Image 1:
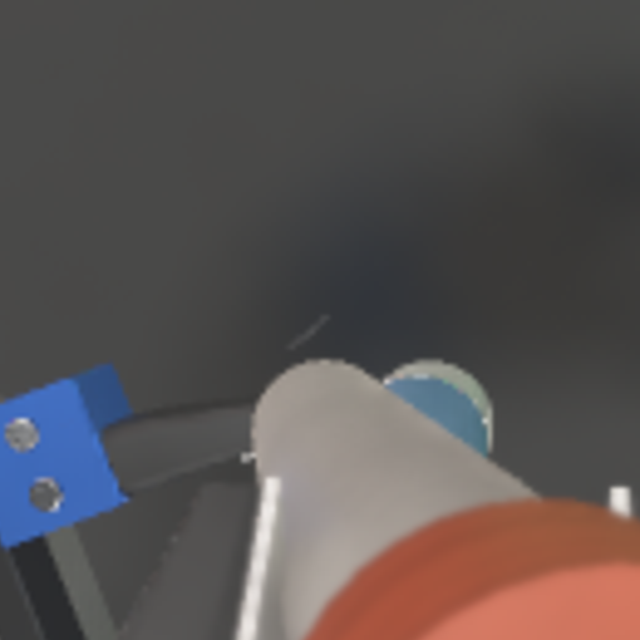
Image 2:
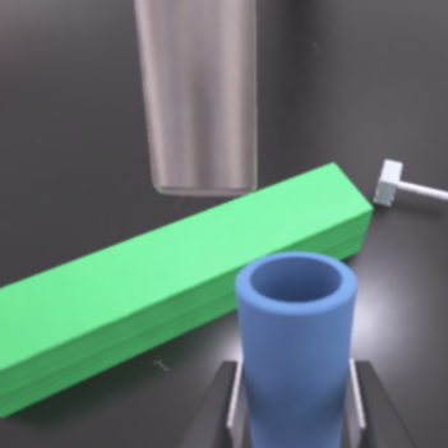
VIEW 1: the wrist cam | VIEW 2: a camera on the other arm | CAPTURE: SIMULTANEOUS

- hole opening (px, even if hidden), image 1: (377, 522)
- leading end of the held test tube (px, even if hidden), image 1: (323, 431)
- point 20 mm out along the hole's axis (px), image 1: (351, 570)
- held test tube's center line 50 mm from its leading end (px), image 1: (375, 513)
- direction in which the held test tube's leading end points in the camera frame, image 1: [-0.15, -0.02, 0.99]
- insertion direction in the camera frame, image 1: [0.08, -0.07, 0.99]
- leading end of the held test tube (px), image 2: (206, 192)
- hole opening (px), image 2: (296, 277)
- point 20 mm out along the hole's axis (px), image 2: (296, 147)
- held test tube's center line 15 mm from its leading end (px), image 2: (200, 73)
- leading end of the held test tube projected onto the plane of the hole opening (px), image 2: (218, 274)
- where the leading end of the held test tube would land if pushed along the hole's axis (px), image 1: (343, 410)

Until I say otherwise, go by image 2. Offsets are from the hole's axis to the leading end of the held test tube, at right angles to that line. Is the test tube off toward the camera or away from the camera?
away from the camera

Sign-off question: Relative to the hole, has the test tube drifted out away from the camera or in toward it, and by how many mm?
Out away from the camera, 2.7 mm

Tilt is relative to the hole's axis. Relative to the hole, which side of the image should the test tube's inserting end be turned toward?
Right

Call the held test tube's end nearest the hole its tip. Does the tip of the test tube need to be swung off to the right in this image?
Yes.

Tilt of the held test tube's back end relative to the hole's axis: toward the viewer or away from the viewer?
away

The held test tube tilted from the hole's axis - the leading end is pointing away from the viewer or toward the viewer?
toward

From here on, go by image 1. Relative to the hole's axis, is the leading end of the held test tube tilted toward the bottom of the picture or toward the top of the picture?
down

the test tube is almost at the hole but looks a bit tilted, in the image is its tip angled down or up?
its tip is angled down.
